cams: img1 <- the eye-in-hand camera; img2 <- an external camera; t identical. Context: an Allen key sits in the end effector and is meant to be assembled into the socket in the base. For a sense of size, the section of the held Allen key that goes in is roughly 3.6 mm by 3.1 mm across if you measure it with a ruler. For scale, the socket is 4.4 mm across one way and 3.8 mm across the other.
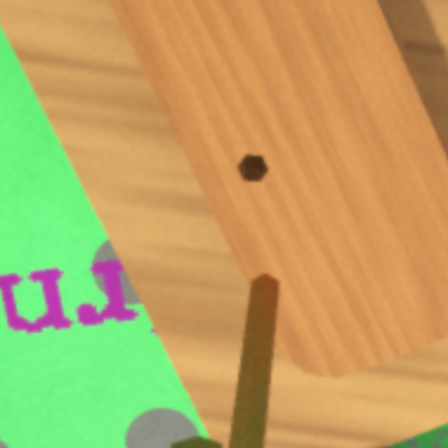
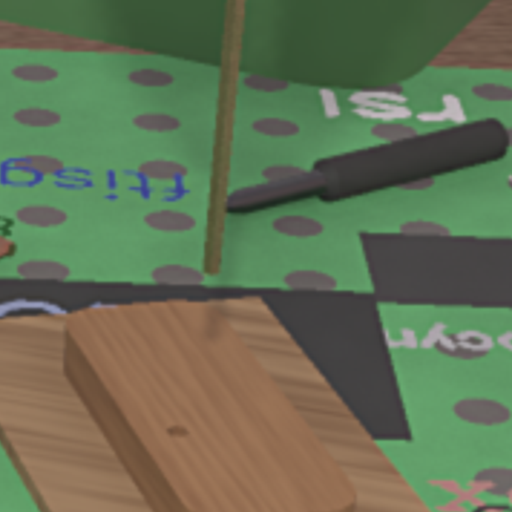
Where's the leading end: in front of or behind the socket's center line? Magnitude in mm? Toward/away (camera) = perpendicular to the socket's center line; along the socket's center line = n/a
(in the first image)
0.4 mm behind

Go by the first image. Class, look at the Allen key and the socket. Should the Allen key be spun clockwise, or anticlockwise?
anticlockwise

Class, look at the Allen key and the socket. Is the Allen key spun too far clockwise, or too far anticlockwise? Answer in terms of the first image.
clockwise

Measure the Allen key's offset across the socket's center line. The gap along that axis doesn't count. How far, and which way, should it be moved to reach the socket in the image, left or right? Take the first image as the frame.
3.7 mm left

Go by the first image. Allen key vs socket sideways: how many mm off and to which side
3.7 mm, right

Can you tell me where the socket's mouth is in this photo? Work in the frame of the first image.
(252,168)

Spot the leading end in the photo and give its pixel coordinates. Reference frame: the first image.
(265,286)

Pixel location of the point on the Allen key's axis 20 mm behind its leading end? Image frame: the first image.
(254,378)

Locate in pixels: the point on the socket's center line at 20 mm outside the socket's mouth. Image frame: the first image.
(242,229)

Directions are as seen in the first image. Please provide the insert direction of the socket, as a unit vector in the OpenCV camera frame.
[0.00, -0.21, 0.98]

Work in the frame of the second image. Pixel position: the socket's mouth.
(177,431)

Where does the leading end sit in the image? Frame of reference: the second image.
(211,272)

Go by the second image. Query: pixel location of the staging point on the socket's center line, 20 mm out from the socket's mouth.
(185,334)

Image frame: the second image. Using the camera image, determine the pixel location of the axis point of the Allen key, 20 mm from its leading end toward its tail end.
(220,168)

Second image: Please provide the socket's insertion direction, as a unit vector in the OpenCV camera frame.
[-0.05, 0.85, 0.53]

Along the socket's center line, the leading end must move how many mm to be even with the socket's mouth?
33.4 mm

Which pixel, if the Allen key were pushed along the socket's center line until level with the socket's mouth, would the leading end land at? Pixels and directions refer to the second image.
(196,435)

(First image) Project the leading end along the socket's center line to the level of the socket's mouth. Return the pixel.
(279,174)
